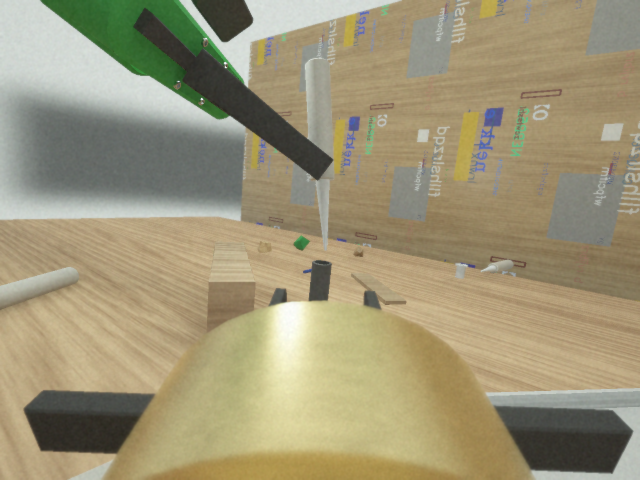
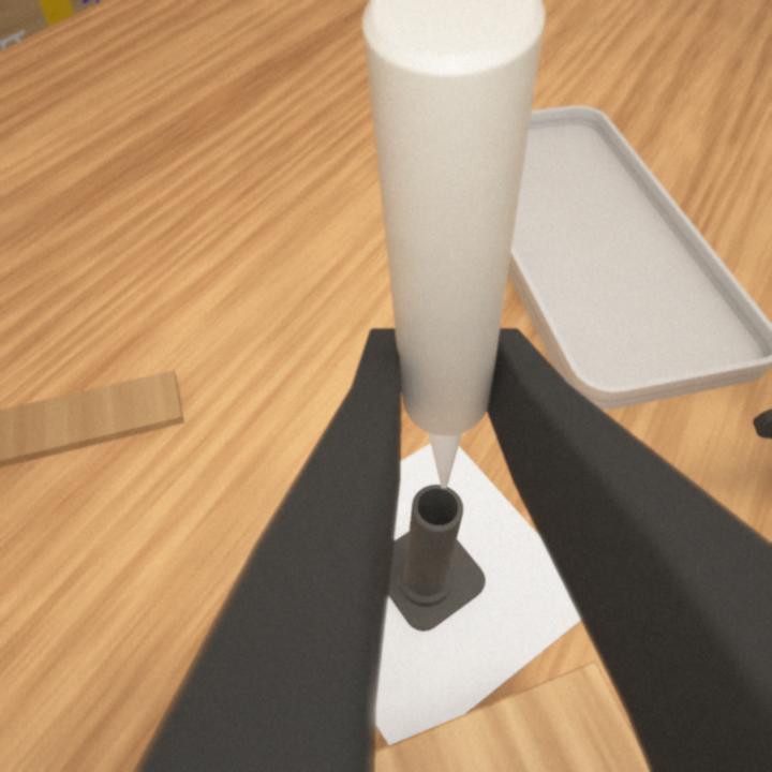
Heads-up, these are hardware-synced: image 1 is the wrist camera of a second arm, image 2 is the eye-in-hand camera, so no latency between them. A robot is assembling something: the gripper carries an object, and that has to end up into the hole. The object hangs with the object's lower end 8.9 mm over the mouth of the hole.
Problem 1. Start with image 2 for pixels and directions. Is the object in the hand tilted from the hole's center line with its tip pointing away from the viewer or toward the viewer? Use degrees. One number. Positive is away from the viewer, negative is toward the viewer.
9

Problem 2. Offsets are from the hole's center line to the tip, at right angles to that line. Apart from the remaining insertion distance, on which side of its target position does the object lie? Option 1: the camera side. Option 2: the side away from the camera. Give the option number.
2

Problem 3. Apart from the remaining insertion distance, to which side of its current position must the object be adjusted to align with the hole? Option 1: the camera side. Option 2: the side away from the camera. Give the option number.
1

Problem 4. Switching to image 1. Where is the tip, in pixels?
x=325, y=250

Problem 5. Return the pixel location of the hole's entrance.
x=322, y=262

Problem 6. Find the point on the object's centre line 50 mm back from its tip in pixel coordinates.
x=322, y=176

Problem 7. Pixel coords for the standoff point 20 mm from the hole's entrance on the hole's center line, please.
x=324, y=233

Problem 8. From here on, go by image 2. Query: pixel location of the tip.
x=444, y=484

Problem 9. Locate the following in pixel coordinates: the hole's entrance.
x=437, y=506

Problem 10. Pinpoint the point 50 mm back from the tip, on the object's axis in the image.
x=445, y=392

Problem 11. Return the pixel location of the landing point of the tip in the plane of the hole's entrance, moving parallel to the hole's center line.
x=441, y=501

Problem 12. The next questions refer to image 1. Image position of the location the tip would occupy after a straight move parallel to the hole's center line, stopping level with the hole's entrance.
x=324, y=262

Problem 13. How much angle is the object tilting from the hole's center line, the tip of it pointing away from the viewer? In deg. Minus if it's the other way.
-5

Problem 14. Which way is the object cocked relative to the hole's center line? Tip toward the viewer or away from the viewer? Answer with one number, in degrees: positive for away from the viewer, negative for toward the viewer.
-5
